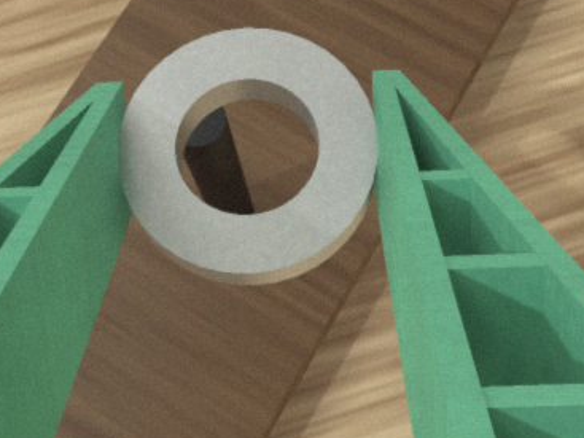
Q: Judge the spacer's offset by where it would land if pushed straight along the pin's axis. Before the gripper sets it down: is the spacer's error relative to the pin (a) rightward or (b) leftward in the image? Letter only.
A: a
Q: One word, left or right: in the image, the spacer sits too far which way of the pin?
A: right
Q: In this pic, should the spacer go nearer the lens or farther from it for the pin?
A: Farther
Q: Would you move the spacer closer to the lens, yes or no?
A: No
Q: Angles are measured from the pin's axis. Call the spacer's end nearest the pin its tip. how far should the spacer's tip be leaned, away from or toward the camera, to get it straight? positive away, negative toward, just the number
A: +2°
